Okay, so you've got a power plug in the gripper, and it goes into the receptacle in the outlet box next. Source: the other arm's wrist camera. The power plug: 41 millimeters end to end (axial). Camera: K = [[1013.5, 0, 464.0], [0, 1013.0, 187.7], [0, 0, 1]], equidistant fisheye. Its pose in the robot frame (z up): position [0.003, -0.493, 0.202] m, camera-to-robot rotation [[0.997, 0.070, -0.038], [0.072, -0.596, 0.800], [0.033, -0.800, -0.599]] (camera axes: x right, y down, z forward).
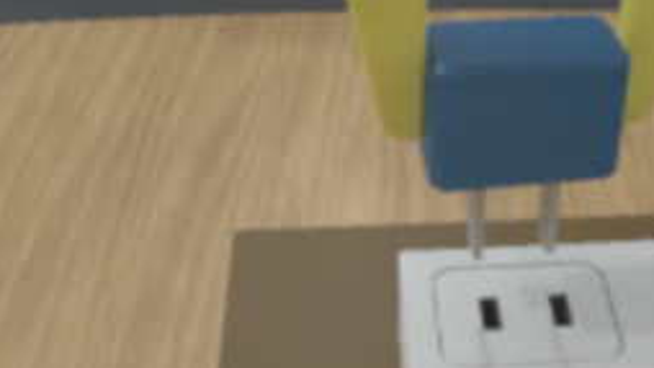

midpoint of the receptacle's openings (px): (525, 311)
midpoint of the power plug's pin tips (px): (510, 247)
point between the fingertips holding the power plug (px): (518, 123)
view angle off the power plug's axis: 51.4°
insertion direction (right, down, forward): [-0.03, 0.80, 0.60]
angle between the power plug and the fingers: 2.5°
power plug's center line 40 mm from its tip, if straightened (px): (526, 45)
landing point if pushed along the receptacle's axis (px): (506, 291)
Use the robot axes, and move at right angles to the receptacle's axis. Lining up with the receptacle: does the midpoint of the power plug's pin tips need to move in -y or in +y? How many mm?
-y, 5.0 mm
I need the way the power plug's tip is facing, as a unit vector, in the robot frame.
[0.01, -0.02, -1.00]
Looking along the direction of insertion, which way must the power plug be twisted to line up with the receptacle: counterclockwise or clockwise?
clockwise
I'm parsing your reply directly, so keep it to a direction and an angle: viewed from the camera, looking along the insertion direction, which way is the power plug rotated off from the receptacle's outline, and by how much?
counterclockwise 4.4°
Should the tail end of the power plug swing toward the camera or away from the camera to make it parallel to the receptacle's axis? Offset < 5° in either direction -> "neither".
neither
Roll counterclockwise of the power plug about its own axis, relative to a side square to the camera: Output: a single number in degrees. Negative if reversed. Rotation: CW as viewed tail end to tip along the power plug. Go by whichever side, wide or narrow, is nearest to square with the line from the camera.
15.0
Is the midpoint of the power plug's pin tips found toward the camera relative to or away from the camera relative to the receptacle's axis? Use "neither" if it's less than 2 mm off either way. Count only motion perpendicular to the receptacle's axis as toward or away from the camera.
away
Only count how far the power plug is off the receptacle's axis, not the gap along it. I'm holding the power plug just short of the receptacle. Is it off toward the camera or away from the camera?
It's off away from the camera.
